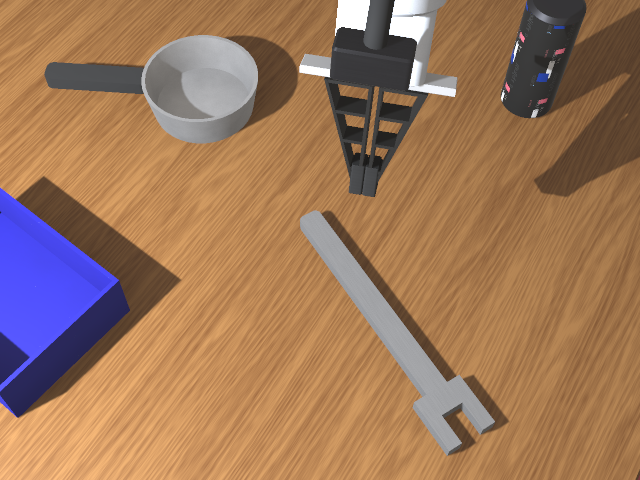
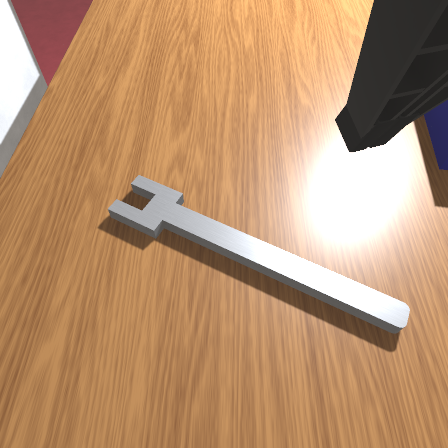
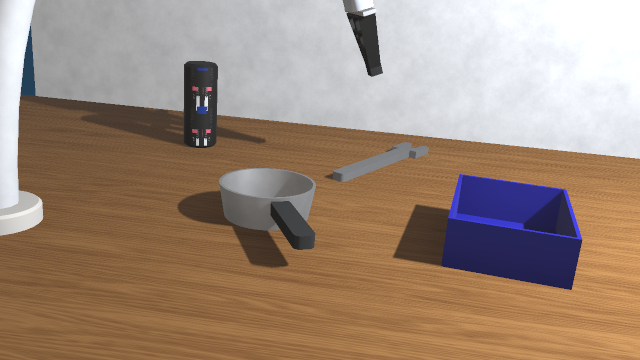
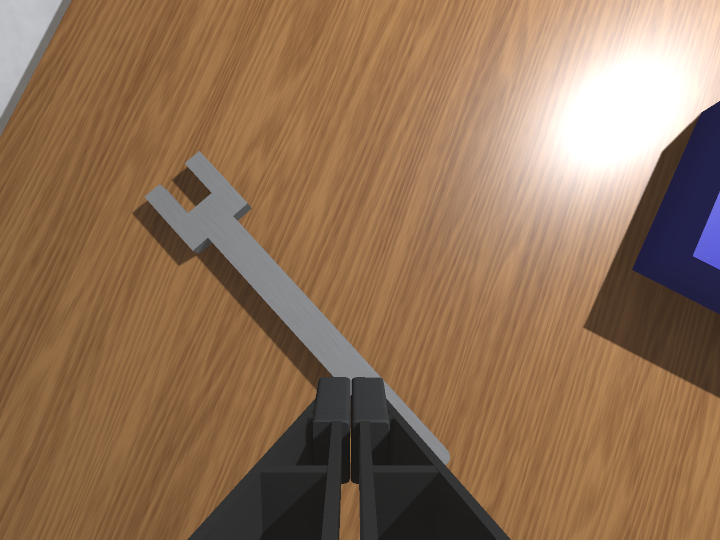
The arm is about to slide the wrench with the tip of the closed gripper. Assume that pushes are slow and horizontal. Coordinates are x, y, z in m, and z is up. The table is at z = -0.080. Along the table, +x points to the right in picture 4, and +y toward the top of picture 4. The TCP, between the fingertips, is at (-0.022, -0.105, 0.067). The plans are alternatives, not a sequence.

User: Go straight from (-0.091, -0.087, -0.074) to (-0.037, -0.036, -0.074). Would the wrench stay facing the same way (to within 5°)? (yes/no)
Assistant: no

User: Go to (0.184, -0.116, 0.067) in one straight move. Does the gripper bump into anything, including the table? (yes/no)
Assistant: no

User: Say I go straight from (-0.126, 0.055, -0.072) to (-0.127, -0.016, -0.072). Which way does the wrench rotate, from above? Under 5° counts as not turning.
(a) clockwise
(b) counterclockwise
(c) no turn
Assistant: b
